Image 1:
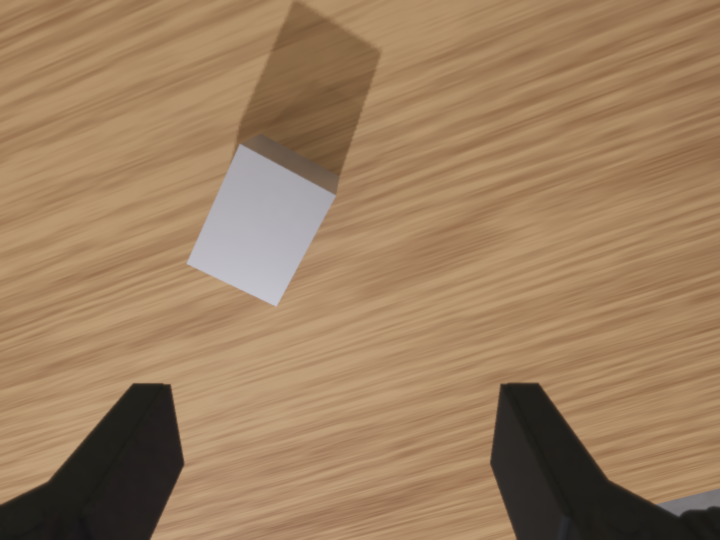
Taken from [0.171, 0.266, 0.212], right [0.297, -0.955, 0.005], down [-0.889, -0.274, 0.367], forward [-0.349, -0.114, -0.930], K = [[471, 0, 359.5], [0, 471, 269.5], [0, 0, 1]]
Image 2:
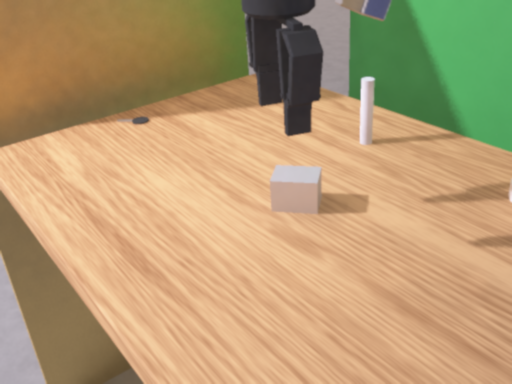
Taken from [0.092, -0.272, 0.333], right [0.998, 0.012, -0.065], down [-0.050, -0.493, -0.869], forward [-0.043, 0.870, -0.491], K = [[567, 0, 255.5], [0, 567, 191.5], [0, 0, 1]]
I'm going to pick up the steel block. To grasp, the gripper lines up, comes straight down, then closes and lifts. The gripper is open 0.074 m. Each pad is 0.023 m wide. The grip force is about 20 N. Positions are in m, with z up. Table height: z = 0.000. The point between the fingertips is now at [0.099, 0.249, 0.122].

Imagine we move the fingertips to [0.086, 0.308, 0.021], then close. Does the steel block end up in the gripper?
No.

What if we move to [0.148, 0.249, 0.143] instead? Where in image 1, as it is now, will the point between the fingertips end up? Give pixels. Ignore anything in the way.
[420, 268]

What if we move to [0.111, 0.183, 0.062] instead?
[526, 329]

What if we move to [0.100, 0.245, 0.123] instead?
[352, 424]

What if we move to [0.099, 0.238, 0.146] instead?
[386, 518]
